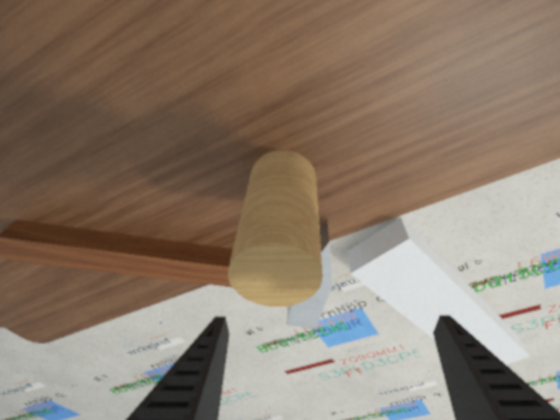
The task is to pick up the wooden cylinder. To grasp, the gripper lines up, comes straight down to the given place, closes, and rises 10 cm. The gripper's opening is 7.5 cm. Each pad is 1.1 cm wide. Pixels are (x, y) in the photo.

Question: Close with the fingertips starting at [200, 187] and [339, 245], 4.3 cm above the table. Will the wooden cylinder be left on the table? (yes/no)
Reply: no
